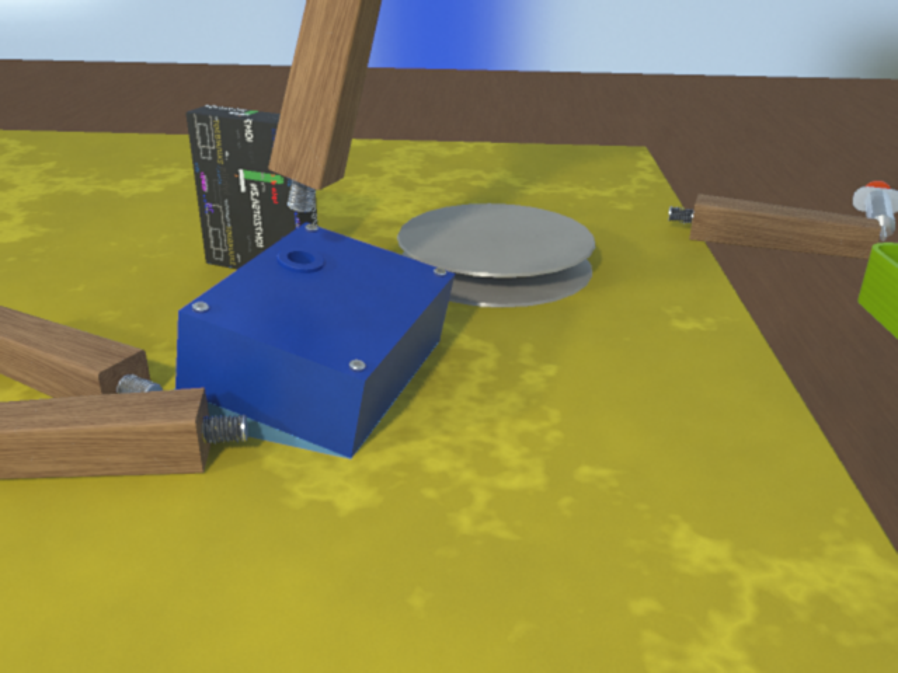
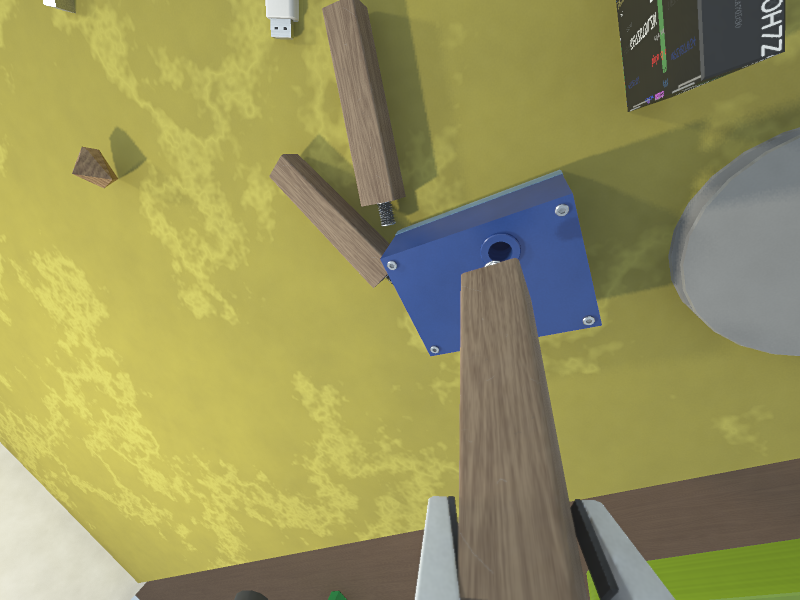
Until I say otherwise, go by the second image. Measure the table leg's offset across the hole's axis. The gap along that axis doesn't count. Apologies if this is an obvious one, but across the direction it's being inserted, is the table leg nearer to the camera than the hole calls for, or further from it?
nearer
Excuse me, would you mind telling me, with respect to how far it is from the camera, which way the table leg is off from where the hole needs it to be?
Too near the camera
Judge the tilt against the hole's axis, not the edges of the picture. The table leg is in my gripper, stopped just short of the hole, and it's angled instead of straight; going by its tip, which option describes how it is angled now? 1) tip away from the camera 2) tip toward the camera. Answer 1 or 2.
2
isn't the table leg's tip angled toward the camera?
yes
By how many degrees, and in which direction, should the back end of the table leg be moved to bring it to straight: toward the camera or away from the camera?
3°, toward the camera
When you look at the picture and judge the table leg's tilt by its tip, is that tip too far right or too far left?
The tip is too far left.
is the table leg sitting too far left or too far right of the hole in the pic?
too far left
